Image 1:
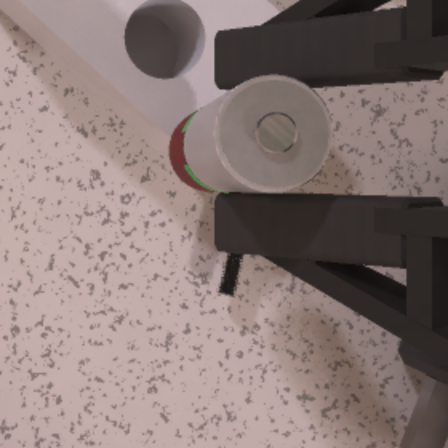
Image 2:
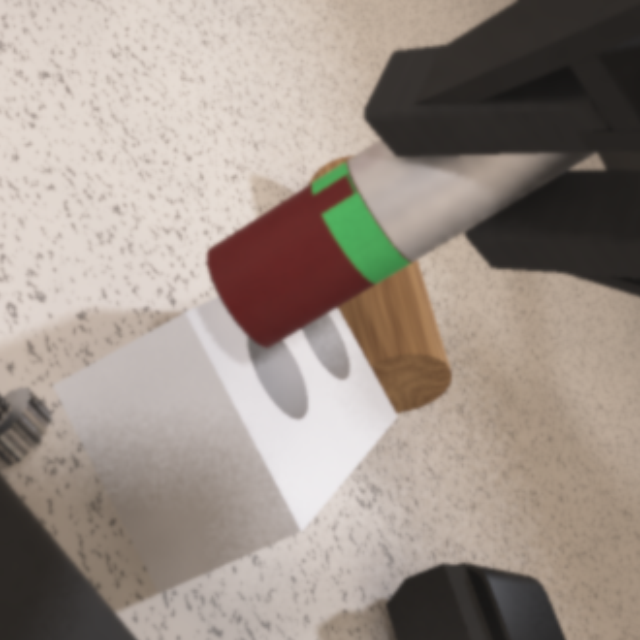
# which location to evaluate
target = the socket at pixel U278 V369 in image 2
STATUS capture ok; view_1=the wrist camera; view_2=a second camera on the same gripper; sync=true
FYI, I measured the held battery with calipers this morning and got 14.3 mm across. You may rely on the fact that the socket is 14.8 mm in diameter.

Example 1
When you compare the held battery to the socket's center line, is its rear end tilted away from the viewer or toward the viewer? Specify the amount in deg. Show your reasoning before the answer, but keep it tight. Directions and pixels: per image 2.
Tip at (238, 298)
30 mm back along its center line: (448, 168)
If it were straight, that would be at (452, 181)
The difference has a component of 5.6 px away from the viewer
At about 1.79 px/mm, that's 5.6 / 1.79 = 3.1 mm
Its rear end leans asin(3.1 / 30) = 6° that way, so its tip points toward the viewer
Answer: 6° away

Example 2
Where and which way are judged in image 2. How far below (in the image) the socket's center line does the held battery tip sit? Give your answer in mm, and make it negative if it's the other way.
-10.6

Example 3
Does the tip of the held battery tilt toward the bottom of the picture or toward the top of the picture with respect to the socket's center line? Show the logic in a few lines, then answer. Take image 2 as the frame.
Tip at (238, 298)
30 mm back along its center line: (448, 168)
If it were straight, that would be at (452, 181)
The difference has a component of 14.4 px toward the top of the picture
At about 8.77 px/mm, that's 14.4 / 8.77 = 1.6 mm
Its rear end leans asin(1.6 / 30) = 3° that way, so its tip points toward the bottom of the picture
Answer: Down

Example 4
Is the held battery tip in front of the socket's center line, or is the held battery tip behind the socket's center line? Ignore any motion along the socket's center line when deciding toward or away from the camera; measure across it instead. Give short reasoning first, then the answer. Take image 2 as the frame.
Image 2: tip at (238, 298), socket at (278, 369)
Image 1: tip at (210, 150), socket at (165, 37)
Let g be the gap along the axis, d the offset away from image 2's camera, and s the offset downward in image 2
s ≈ -10.6 mm
In image 2 it looks -0.4 mm out along the axis: 0.92 g + 0.39 d + 0.01 s = -0.4
In image 1 it looks 20.8 mm across the axis (down is positive): -0.96 d - 0.28 s = 20.8
Solving: g = 7.6 mm, d = -18.6 mm
Answer: In front

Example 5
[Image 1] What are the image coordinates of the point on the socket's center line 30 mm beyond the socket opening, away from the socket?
(209, 11)

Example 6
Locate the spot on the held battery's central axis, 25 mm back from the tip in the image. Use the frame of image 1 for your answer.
(236, 143)

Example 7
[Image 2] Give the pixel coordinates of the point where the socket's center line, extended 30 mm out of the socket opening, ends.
(468, 273)

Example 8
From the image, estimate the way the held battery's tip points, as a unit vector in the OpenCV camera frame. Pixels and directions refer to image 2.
[-0.80, 0.53, 0.28]

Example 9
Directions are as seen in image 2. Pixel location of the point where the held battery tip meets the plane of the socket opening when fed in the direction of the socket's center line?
(189, 325)

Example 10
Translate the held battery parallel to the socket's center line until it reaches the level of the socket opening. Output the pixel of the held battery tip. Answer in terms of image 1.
(198, 151)
